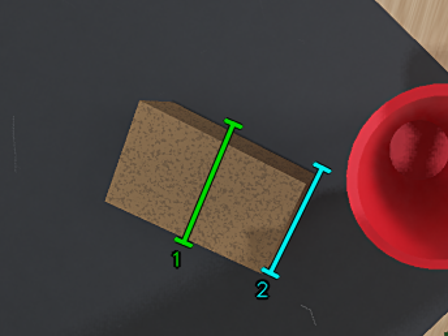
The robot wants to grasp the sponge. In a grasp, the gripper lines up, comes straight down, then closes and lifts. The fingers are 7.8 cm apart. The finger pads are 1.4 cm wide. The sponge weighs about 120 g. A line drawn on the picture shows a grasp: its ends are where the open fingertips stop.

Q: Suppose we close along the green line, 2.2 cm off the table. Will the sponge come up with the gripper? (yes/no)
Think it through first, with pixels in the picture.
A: Open fingertips: [183, 242] and [233, 123]
Way in: clear.
The fingers overlap it by 0.4 cm from their tips.
Width at the pads: 6.1 cm
Once gripped, the pads press on it head-on.
Weight: about 120 g
Center of mass: [217, 187], 0.2 cm horizontally from the middle of where it's gripped
The pads can hold that.
Answer: yes
